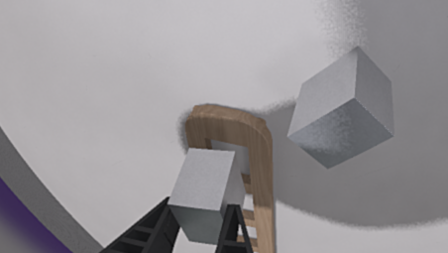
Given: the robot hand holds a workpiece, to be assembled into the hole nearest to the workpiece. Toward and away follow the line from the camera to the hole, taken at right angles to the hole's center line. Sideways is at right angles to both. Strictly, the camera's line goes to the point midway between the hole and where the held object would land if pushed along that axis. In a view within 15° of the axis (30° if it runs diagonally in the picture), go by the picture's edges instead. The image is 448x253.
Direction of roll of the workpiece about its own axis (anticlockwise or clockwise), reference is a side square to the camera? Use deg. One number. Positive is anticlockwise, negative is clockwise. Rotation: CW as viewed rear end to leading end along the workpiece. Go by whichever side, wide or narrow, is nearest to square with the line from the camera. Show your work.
Across its leading end, its midline runs from (197, 169) to (240, 173)
Square to the camera, that would run from (196, 164) to (240, 178)
So it's rolled about 22° anticlockwise
Answer: 22
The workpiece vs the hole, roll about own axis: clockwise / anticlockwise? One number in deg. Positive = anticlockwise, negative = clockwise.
6
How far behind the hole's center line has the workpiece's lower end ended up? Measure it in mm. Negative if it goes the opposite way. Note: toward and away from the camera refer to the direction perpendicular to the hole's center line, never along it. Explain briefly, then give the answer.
Leading end at (218, 171), hole at (228, 162)
Gap along the axis ≈ 13.1 mm
Pushed straight in, it lands at (228, 149)
Its miss has a component of 12.1 px toward the viewer
Scale that way ≈ 1.29 px/mm
Offset = 12.1 / 1.29 = 9.4 mm
Answer: -9.4
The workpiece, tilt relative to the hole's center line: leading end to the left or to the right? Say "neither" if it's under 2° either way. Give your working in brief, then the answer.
Leading end at (218, 171)
20 mm back along its center line: (207, 210)
If it were straight, that would be at (202, 210)
The difference has a component of 4.8 px to the right
At about 2.68 px/mm, that's 4.8 / 2.68 = 1.8 mm
Its rear end leans asin(1.8 / 20) = 5° that way, so its leading end points to the left
Answer: left
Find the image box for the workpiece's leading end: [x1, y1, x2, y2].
[189, 147, 245, 192]
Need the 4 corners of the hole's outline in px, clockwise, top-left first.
(204, 137), (247, 147), (251, 184), (212, 175)
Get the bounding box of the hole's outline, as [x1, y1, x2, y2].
[204, 137, 251, 184]
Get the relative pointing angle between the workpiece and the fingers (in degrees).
3°
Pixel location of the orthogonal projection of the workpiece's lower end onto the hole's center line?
(219, 184)
